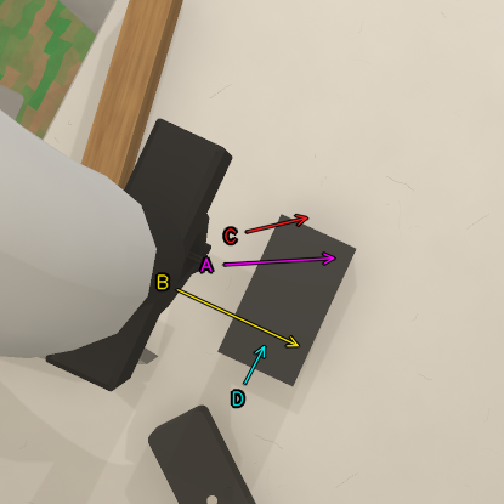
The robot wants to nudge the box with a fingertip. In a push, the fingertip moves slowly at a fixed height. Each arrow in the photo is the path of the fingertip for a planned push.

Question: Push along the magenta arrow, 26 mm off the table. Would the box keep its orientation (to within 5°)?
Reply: No.
